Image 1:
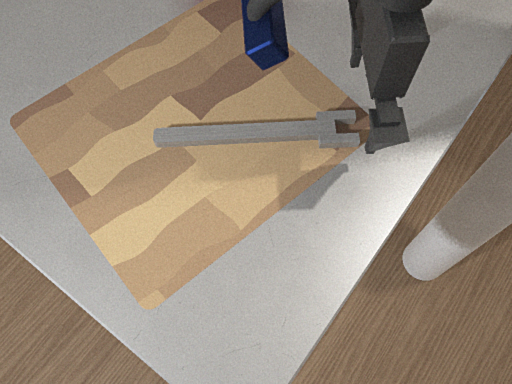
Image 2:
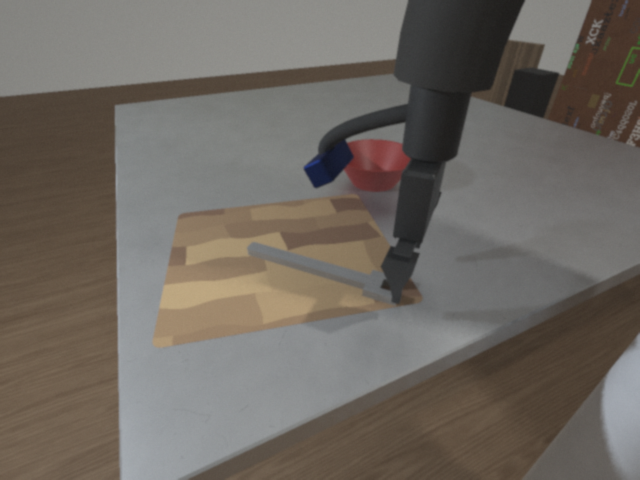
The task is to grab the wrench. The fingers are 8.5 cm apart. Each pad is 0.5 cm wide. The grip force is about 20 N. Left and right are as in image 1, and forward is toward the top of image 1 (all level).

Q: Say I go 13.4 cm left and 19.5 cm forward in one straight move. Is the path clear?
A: No
